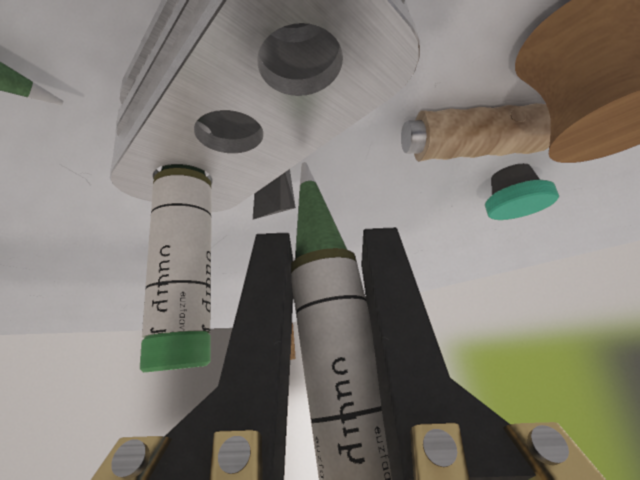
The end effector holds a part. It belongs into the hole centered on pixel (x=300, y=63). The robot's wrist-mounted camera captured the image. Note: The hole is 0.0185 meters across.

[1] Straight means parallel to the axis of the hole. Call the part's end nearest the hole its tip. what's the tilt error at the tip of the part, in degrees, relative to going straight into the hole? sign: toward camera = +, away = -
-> -7°

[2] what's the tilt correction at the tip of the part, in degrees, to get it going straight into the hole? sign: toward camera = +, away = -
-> +7°

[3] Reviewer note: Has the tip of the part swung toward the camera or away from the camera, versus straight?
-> The tip has swung 7° away from the camera.

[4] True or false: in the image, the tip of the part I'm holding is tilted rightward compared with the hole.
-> False

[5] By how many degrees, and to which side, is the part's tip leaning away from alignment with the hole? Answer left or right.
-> 4 degrees, left

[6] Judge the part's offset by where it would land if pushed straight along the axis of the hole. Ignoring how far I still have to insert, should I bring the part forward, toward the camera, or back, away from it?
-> I should bring it forward.

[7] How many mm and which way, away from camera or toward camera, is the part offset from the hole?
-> 33.5 mm away from the camera.

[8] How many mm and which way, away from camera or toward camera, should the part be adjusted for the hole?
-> 33.5 mm toward the camera.
